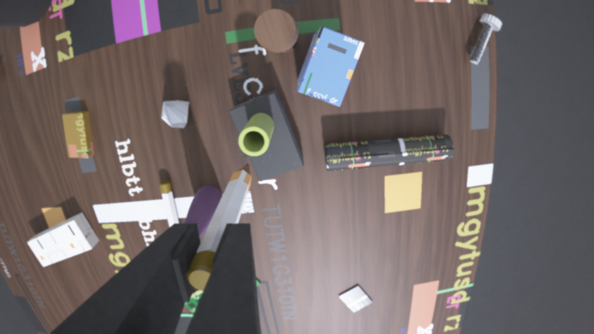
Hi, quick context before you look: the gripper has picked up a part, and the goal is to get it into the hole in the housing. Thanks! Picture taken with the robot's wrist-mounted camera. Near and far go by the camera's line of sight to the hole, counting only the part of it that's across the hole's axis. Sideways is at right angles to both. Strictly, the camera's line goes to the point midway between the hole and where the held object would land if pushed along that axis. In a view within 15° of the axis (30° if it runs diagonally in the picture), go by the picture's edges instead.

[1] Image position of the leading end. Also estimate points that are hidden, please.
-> (247, 164)
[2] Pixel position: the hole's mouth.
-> (253, 141)
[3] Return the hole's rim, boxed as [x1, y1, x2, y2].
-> [242, 130, 264, 151]
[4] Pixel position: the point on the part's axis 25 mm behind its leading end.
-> (240, 182)
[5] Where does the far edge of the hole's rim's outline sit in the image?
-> (249, 150)
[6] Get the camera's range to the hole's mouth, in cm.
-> 20.2 cm
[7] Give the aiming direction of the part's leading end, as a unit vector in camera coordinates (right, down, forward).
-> [0.01, -0.37, 0.93]
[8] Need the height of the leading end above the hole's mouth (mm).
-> 21.2
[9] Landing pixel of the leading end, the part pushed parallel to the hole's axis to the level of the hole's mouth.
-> (252, 153)
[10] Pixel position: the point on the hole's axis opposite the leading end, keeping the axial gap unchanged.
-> (248, 151)
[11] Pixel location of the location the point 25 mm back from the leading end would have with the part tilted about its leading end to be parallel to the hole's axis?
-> (240, 181)
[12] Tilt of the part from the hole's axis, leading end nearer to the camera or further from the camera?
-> Nearer
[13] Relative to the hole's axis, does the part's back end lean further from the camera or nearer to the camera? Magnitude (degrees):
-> 2 deg further
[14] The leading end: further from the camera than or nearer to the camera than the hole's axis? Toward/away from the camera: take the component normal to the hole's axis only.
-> Further
